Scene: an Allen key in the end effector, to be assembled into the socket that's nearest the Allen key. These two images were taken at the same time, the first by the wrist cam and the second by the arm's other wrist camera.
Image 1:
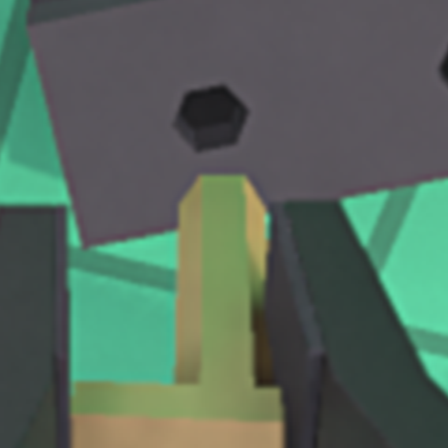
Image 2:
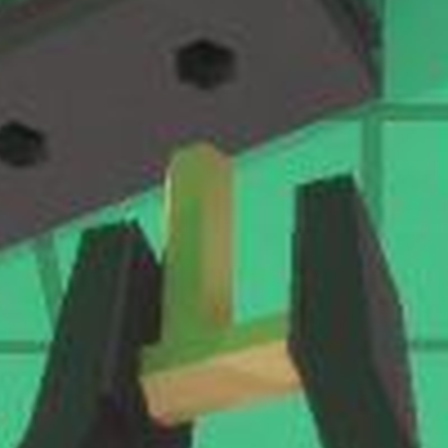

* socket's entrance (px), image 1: x=210, y=118
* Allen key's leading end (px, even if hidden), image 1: x=221, y=203
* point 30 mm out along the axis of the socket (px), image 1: x=239, y=250
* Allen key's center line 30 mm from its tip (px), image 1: x=224, y=394
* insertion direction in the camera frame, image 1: [0.00, -0.48, 0.88]
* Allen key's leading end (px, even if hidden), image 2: x=200, y=168
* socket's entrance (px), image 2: x=205, y=65
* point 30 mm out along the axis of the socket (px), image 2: x=188, y=228
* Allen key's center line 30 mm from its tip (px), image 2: x=194, y=339
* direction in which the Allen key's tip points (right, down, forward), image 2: [-0.08, -0.63, 0.77]
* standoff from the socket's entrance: 20.2 mm
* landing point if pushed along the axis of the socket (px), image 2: x=210, y=62
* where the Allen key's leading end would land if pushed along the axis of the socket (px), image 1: x=204, y=120

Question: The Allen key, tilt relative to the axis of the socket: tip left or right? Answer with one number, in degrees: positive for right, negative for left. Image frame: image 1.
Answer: 6

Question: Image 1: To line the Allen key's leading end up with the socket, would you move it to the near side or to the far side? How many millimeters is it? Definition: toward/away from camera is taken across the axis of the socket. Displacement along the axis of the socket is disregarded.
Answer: 0.0 mm

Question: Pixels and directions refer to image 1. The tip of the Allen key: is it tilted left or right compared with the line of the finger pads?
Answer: right

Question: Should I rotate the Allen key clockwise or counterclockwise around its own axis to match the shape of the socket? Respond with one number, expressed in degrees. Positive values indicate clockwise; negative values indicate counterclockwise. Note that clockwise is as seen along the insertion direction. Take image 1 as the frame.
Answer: -12

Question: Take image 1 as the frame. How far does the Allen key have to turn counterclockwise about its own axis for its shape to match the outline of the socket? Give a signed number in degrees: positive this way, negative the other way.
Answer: 12

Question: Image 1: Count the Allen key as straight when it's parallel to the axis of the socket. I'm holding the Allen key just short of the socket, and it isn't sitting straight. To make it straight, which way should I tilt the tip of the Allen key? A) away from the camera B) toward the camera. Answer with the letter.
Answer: A
